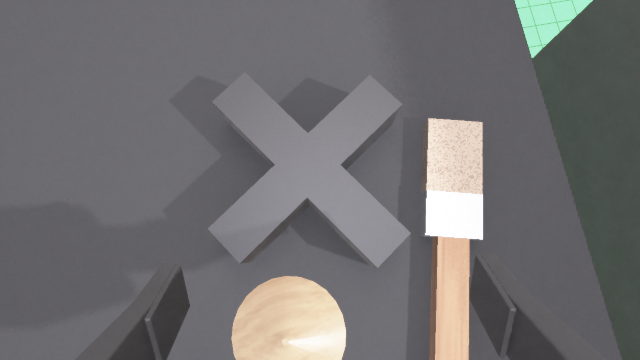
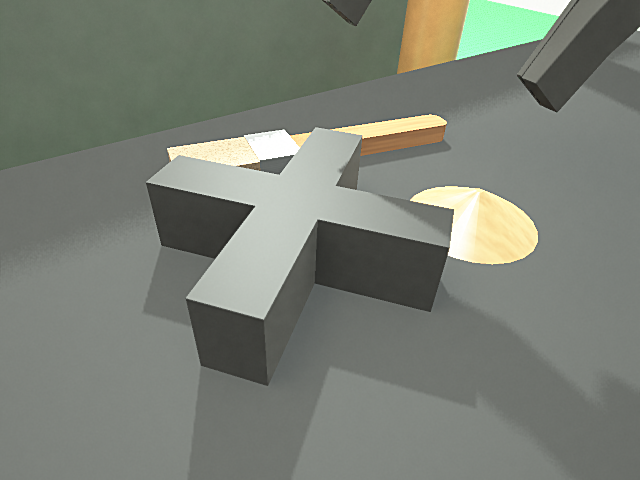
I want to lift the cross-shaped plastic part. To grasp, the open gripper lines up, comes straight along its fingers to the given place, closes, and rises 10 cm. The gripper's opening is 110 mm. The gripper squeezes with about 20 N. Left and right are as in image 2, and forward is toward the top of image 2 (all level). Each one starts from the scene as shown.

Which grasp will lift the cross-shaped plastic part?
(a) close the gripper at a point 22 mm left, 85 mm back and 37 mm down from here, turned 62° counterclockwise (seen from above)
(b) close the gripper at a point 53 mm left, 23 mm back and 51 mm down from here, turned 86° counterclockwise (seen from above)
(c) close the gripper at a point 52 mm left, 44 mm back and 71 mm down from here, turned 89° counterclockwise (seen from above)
(c)
